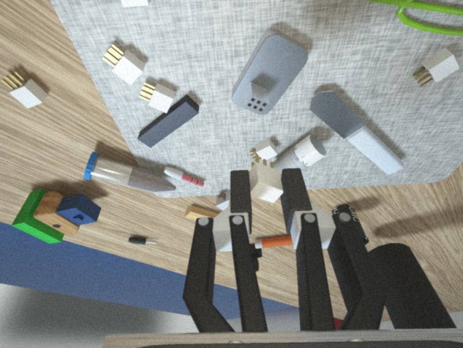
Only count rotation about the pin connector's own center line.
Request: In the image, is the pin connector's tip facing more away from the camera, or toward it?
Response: away
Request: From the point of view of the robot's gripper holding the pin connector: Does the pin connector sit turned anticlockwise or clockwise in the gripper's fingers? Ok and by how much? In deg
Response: clockwise, 28.3 deg
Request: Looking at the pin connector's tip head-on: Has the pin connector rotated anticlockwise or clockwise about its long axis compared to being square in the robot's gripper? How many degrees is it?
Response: anticlockwise, 28.3 deg
